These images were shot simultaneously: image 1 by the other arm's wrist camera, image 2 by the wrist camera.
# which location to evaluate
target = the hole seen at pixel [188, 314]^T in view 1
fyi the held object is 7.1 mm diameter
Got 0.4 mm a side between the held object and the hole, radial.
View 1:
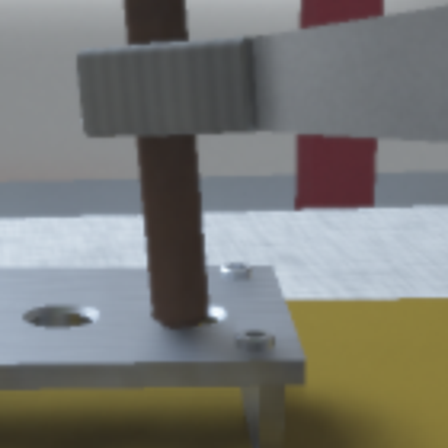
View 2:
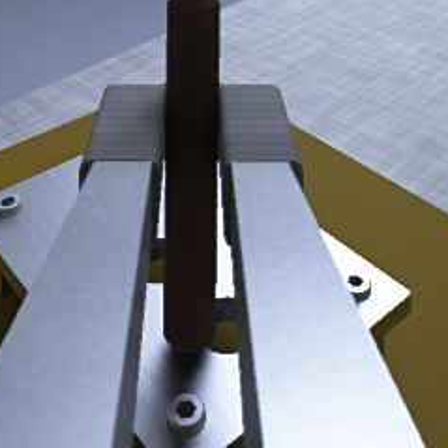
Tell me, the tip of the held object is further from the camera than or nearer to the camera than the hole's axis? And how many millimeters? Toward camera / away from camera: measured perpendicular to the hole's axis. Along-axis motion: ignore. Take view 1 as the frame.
Nearer, 6 mm

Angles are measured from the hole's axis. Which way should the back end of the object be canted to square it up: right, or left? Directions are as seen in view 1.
It should be canted right.

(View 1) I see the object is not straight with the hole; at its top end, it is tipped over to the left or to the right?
It is tipped to the left.

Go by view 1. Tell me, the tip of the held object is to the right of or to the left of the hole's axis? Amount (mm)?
Left, 1 mm

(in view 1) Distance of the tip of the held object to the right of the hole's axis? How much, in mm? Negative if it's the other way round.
-1

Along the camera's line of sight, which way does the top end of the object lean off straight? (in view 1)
Away from the camera

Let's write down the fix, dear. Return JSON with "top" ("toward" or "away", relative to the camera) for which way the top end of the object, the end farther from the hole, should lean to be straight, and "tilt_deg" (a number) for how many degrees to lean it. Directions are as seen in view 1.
{"top": "toward", "tilt_deg": 6.5}
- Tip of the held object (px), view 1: (182, 325)
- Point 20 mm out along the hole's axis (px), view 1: (187, 155)
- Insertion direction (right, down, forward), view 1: [-0.01, 0.92, 0.40]
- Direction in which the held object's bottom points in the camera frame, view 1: [0.07, 0.95, 0.30]
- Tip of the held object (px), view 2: (189, 339)
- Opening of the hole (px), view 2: (227, 324)
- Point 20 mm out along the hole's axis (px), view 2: (223, 187)
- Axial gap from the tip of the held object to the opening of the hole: 0 mm
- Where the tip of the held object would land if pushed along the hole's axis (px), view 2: (189, 342)
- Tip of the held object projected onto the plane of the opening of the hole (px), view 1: (182, 328)
